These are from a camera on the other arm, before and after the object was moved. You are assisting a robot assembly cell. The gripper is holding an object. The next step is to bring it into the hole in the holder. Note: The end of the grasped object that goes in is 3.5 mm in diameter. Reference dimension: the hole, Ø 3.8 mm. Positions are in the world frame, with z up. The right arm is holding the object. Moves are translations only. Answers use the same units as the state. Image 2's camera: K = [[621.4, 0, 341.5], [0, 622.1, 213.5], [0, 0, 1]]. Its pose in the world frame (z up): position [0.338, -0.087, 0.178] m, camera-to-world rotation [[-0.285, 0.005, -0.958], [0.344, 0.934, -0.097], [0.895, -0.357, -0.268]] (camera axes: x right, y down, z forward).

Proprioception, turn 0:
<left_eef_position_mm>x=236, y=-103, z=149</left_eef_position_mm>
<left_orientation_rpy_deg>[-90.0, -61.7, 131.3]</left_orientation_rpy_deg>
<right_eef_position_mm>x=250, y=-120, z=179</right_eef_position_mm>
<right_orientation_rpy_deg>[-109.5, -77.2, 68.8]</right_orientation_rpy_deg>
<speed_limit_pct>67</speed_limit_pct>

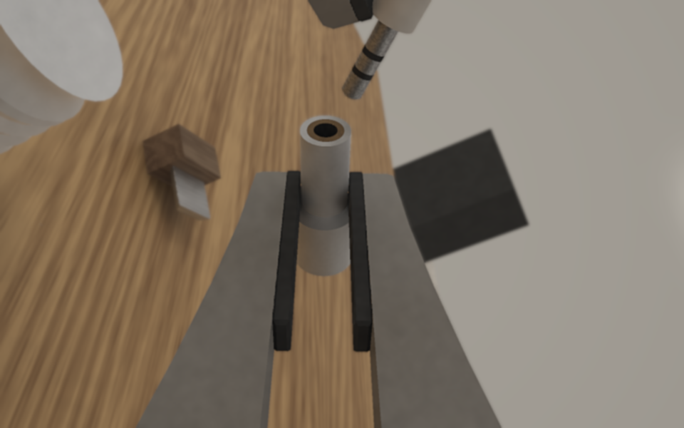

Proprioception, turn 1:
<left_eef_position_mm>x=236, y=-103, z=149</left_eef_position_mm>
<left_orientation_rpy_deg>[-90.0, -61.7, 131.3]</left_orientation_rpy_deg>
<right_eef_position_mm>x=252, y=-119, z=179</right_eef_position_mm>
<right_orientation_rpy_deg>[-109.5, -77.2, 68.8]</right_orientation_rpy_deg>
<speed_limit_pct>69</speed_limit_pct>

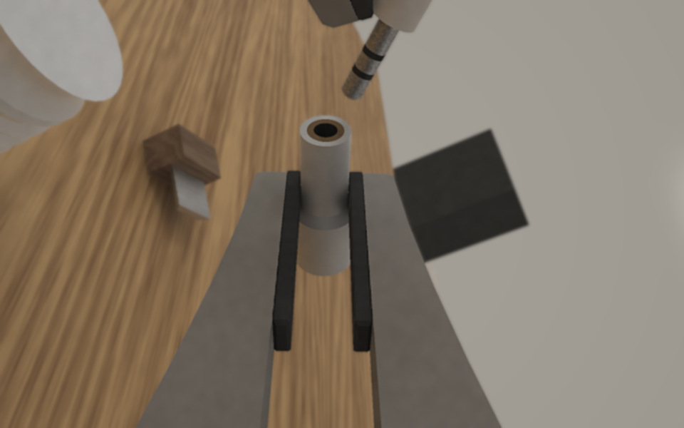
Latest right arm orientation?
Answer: [-109.5, -77.2, 68.8]
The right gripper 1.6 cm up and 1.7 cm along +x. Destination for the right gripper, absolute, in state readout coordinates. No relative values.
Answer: x=269, y=-119, z=195
